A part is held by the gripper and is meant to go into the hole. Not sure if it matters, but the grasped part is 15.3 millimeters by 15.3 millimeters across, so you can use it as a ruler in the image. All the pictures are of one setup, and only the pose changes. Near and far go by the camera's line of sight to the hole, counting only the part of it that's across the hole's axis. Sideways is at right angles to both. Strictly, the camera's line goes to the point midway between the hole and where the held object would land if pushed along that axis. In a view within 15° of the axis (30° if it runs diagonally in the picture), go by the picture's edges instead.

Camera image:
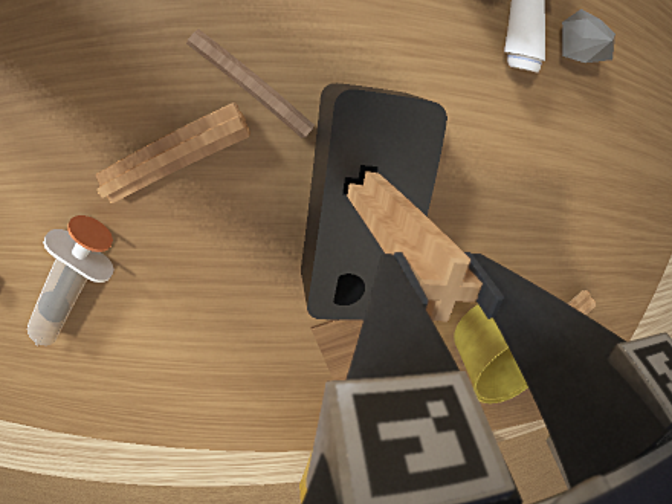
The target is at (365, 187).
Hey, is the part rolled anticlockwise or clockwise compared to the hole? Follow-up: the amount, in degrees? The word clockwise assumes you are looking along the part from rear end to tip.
2 degrees clockwise
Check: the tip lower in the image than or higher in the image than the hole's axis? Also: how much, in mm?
0.1 mm higher
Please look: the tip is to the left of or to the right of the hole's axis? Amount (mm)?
0.5 mm left
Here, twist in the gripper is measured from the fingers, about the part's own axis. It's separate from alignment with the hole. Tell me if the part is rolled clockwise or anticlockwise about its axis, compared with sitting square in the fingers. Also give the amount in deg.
6 degrees clockwise
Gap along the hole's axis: 5.1 mm

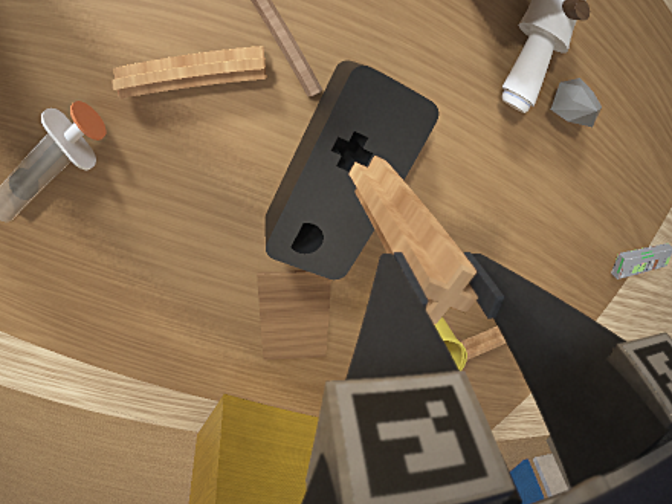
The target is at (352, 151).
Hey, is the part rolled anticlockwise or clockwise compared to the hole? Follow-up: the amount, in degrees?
0 degrees
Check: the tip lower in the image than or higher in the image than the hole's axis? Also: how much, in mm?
0.0 mm
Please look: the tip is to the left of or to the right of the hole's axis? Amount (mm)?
0.2 mm right
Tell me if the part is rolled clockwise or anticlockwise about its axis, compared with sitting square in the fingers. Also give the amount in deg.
23 degrees clockwise
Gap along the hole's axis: 29.0 mm

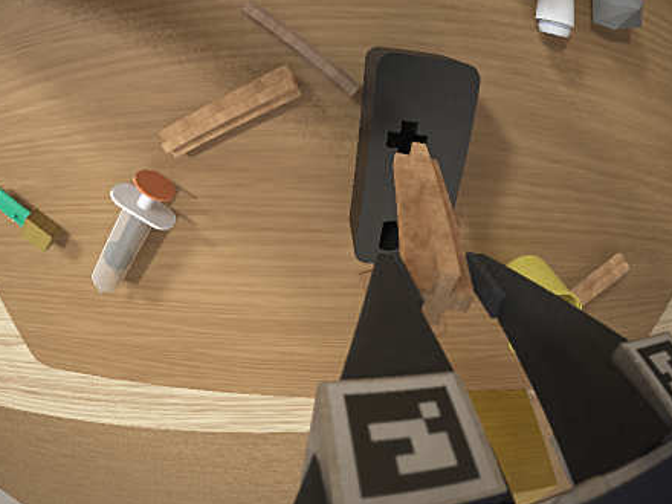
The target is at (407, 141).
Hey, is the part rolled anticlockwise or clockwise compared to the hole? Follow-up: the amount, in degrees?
1 degree clockwise
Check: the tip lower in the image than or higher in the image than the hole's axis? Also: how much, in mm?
0.1 mm higher
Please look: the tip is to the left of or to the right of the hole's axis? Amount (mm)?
3.0 mm left
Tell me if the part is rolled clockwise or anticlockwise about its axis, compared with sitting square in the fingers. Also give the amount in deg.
0 degrees
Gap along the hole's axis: 24.2 mm

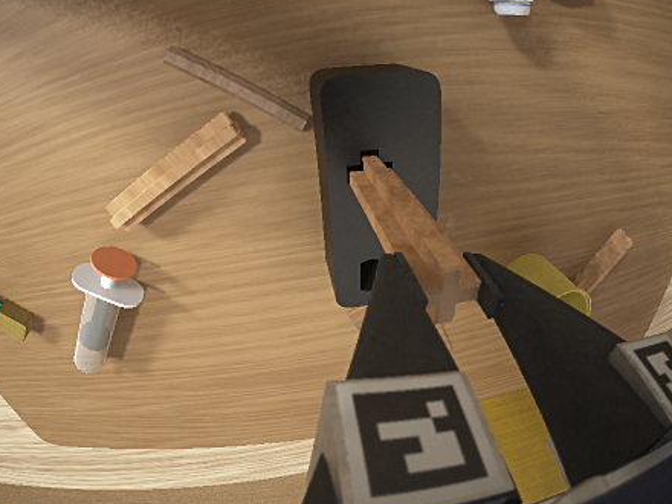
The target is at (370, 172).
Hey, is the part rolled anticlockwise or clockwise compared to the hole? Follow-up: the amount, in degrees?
0 degrees
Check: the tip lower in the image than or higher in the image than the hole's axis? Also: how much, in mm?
0.3 mm lower
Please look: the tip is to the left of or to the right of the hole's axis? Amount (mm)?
0.8 mm left
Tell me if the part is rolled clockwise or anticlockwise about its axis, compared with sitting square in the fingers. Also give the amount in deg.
9 degrees anticlockwise
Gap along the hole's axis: 2.7 mm

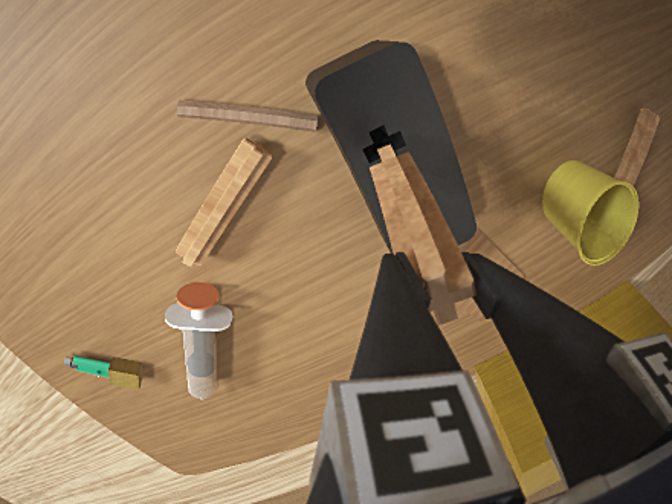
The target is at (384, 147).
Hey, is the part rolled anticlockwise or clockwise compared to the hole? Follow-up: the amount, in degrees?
1 degree clockwise
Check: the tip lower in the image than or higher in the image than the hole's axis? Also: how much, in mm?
1.0 mm lower
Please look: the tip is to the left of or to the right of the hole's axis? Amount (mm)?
3.2 mm left
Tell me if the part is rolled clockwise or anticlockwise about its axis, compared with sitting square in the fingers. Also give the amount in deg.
30 degrees anticlockwise
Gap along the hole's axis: 19.1 mm

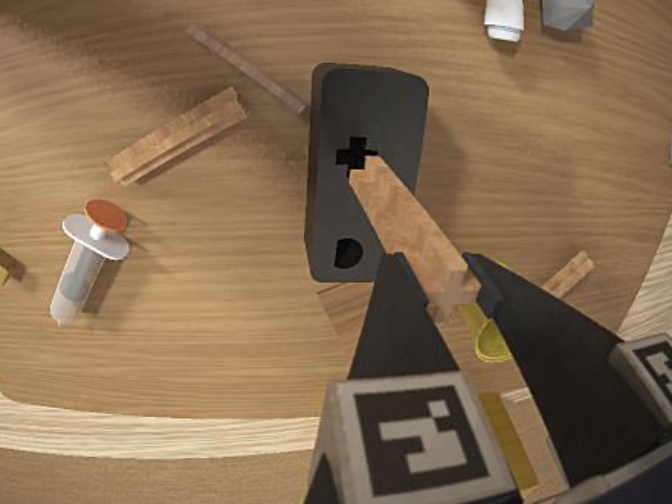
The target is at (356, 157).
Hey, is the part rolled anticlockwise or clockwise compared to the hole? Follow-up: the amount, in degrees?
0 degrees
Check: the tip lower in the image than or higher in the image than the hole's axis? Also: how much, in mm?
0.0 mm
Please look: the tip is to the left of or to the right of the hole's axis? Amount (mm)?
0.0 mm
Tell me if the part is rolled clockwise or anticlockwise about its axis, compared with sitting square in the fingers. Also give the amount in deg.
0 degrees
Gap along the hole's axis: 21.3 mm

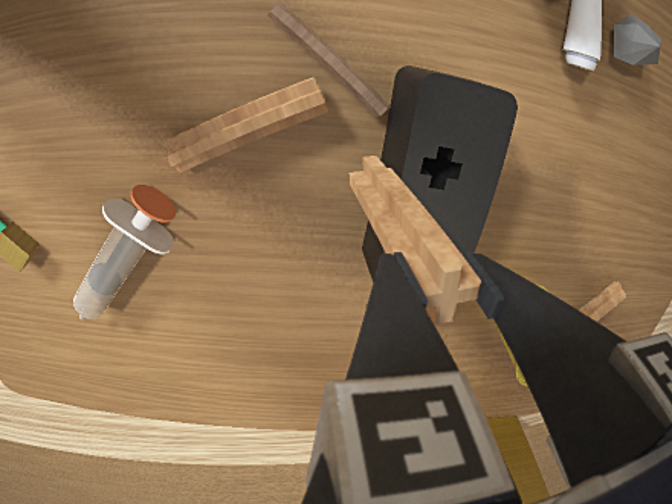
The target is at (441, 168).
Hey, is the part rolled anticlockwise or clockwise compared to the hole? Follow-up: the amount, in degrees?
14 degrees anticlockwise
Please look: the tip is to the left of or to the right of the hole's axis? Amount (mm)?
31.0 mm left
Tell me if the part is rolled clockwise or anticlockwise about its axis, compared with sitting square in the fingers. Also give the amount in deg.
10 degrees anticlockwise
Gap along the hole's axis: 7.3 mm

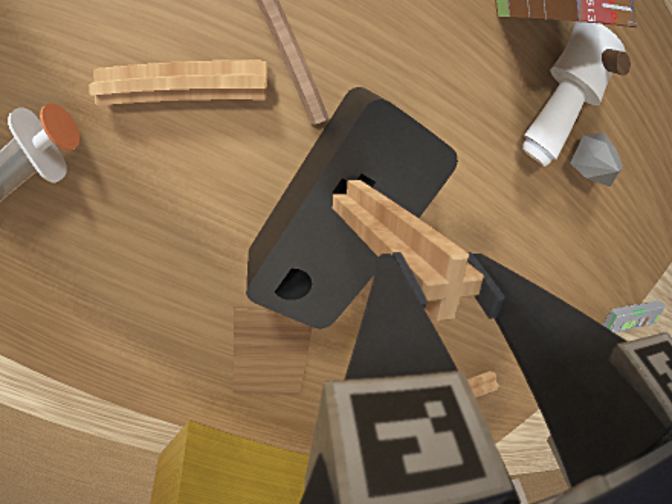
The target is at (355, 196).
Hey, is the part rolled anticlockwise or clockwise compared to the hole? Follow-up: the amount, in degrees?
29 degrees anticlockwise
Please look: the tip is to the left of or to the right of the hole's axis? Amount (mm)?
1.9 mm left
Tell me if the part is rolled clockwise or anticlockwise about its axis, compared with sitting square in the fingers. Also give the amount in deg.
1 degree anticlockwise
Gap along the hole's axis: 3.8 mm
